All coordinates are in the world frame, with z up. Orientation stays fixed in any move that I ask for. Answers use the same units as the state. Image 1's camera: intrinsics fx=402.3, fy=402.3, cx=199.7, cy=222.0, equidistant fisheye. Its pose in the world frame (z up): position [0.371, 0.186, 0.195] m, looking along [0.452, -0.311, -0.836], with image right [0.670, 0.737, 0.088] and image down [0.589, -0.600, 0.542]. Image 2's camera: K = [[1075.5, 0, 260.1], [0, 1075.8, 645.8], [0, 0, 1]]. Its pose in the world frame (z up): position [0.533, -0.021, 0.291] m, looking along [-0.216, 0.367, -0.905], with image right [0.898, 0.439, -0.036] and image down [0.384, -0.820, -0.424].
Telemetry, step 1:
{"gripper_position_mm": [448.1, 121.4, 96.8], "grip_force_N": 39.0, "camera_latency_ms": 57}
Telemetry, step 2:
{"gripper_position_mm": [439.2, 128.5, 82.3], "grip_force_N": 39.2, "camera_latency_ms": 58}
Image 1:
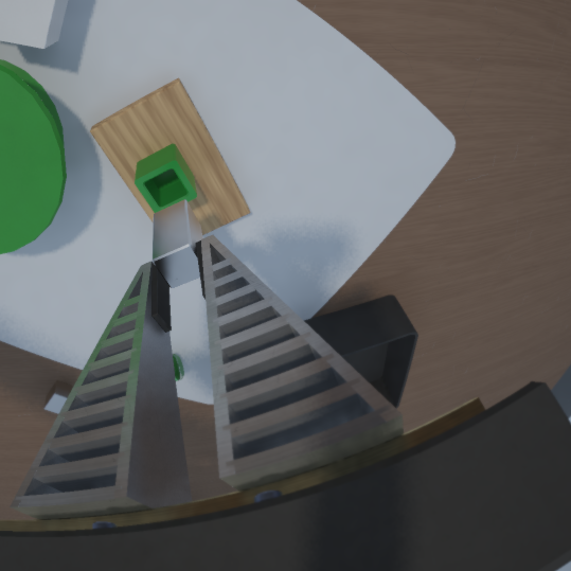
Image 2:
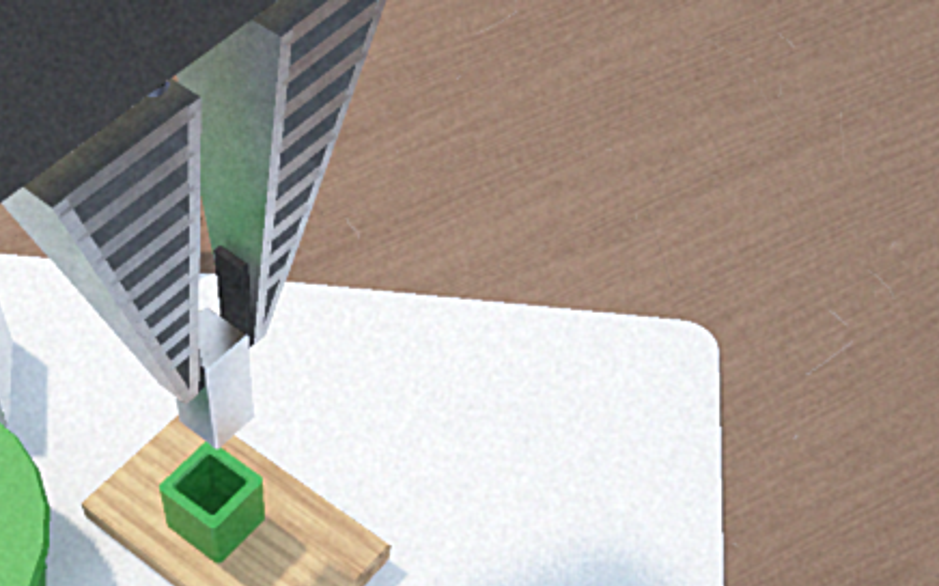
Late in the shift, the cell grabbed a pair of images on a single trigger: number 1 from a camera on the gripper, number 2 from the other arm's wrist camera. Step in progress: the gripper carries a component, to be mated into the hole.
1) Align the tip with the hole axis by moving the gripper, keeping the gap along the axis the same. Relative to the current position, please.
[-2.6, -3.3, 0.0]

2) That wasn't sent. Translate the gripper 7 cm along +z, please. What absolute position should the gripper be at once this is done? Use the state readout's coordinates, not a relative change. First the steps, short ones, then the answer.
Now at [439.2, 128.5, 82.3]
Move by [0.0, 0.0, 70.0]
x: 439.2 + 0.0 = 439.2
y: 128.5 + 0.0 = 128.5
z: 82.3 + 70.0 = 152.3
Final answer: [439.2, 128.5, 152.3]
